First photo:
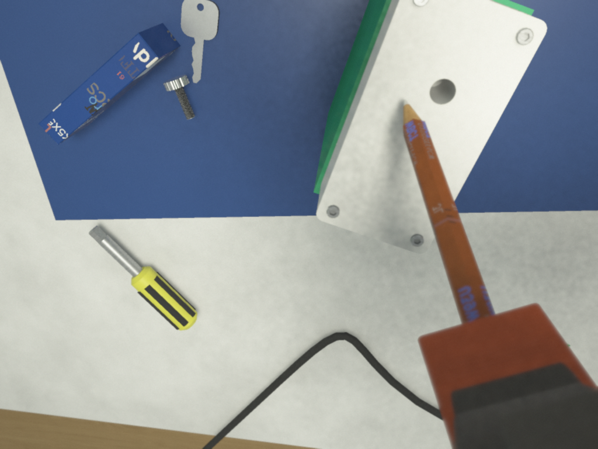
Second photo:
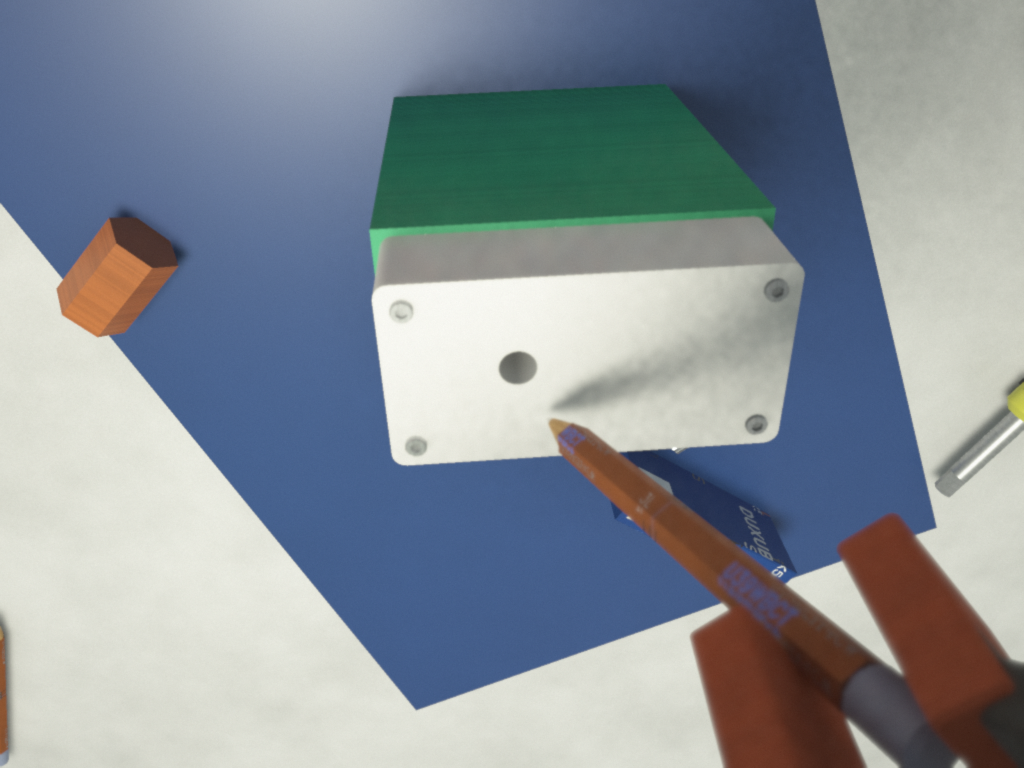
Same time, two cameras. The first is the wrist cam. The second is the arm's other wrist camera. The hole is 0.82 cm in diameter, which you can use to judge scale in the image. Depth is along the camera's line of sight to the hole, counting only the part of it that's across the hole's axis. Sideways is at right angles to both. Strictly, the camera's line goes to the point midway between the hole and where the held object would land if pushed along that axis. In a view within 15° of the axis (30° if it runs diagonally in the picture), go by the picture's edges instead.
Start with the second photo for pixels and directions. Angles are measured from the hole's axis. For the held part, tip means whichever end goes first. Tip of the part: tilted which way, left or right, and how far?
17° to the left

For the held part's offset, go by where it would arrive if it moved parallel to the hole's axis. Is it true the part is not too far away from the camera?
No

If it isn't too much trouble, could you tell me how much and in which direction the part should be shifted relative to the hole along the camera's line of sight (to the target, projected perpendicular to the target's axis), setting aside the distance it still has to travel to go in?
11 mm toward the camera

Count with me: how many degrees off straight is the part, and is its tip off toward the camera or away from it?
13 degrees, away from the camera.

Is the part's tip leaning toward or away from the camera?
It's leaning away from the camera.

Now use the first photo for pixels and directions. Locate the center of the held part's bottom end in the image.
(404, 100)

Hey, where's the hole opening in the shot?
(442, 91)

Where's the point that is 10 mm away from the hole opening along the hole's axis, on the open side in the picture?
(447, 100)

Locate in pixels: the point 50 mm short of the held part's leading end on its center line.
(443, 216)

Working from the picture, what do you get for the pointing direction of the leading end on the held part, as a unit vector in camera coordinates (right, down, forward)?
[-0.06, -0.75, 0.66]

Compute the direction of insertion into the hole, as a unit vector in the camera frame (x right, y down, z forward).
[0.11, -0.48, 0.87]

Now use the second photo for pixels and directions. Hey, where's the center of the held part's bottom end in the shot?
(547, 418)

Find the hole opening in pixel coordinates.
(518, 368)

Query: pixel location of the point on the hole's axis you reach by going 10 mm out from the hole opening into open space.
(521, 394)

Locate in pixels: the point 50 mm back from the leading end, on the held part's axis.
(659, 513)

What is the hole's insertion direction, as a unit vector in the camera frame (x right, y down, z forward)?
[-0.07, -0.54, 0.84]

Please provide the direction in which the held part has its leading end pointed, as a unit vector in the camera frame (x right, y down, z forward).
[-0.32, -0.27, 0.91]

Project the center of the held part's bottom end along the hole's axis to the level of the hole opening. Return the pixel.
(545, 409)

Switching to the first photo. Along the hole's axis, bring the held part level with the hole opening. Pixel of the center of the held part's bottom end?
(403, 97)

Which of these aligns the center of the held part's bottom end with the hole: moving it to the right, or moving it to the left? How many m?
Right, 0.012 m

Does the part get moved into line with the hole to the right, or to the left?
right
